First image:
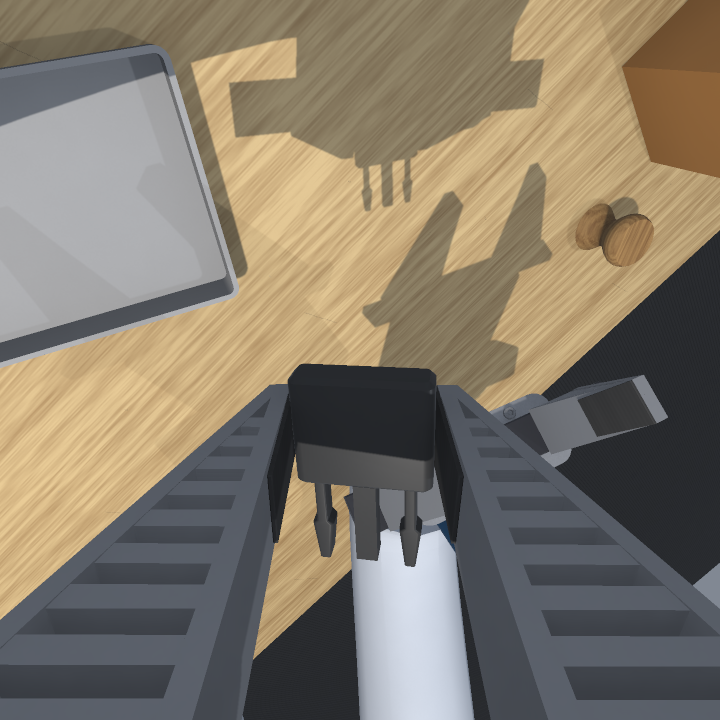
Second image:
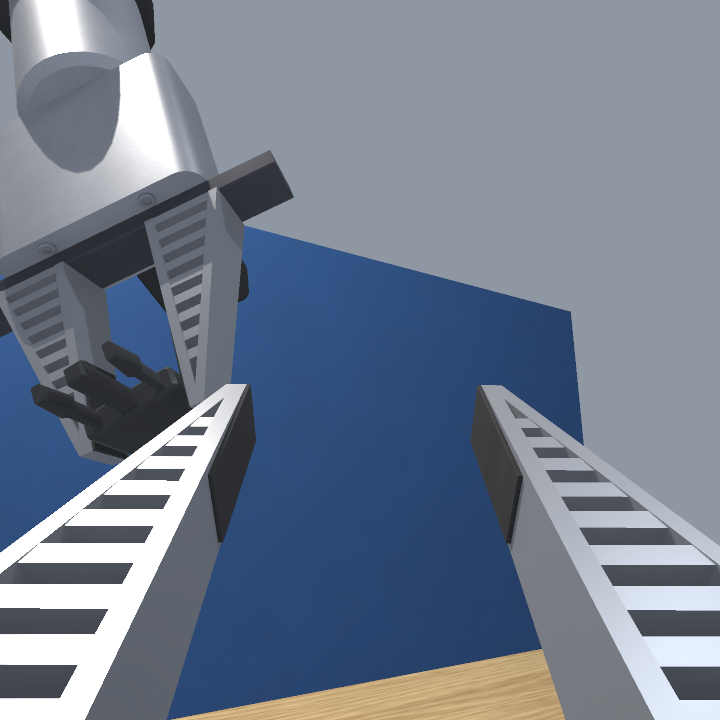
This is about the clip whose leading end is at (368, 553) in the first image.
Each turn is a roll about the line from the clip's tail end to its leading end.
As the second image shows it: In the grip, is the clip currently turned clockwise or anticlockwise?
anticlockwise

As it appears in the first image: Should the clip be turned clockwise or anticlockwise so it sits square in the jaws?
anticlockwise

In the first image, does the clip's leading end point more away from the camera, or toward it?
away

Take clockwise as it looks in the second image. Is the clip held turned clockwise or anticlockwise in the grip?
anticlockwise

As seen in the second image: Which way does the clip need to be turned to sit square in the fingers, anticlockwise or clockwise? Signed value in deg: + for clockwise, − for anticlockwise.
10
